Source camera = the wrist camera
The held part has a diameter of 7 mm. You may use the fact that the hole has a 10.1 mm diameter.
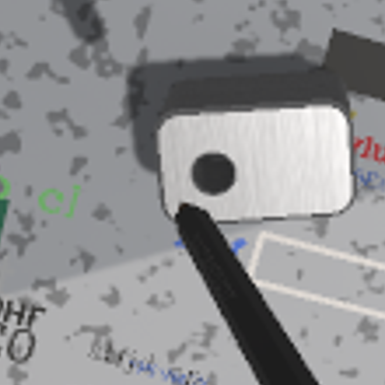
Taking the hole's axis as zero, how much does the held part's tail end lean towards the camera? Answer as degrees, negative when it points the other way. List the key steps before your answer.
Leading end at (181, 203)
50 mm back along its center line: (228, 282)
If it were straight, that would be at (155, 295)
The difference has a component of 24.9 px closer to the camera
At about 5.65 px/mm, that's 24.9 / 5.65 = 4.4 mm
Its tail end leans asin(4.4 / 50) = 5° that way, so its leading end points farther from the camera
Answer: 5
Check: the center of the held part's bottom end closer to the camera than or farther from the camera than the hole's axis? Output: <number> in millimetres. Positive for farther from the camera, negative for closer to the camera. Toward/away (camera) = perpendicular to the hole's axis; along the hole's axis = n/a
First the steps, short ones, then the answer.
Leading end at (181, 203), hole at (213, 173)
Gap along the axis ≈ 63.5 mm
Pushed straight in, it lands at (203, 124)
Its miss has a component of 45.6 px closer to the camera
Scale that way ≈ 3.9 px/mm
Offset = 45.6 / 3.9 = 11.7 mm
Answer: -11.7
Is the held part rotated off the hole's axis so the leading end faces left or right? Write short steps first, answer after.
Leading end at (181, 203)
50 mm back along its center line: (228, 282)
If it were straight, that would be at (155, 295)
The difference has a component of 67.4 px right
At about 6.12 px/mm, that's 67.4 / 6.12 = 11.0 mm
Its tail end leans asin(11.0 / 50) = 13° that way, so its leading end points left
Answer: left
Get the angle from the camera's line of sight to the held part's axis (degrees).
18°
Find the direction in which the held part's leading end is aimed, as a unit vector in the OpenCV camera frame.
[-0.34, -0.24, 0.91]
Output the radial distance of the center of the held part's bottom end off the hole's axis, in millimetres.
12.8 mm
